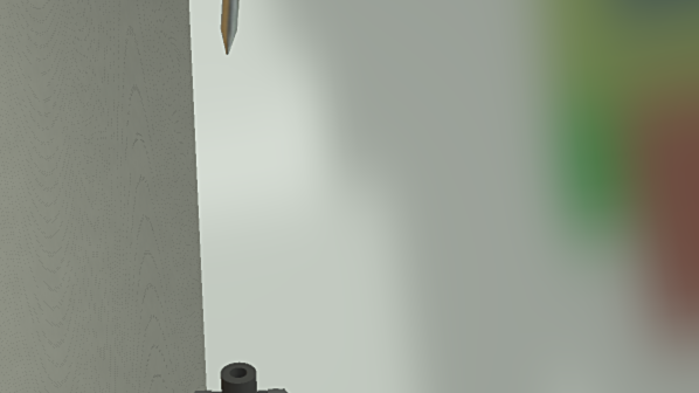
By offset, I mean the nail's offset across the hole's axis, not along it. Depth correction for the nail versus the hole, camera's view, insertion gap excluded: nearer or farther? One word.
nearer

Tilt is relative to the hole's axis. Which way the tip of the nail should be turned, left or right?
It should be turned to the right.

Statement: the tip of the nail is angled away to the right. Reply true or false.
false
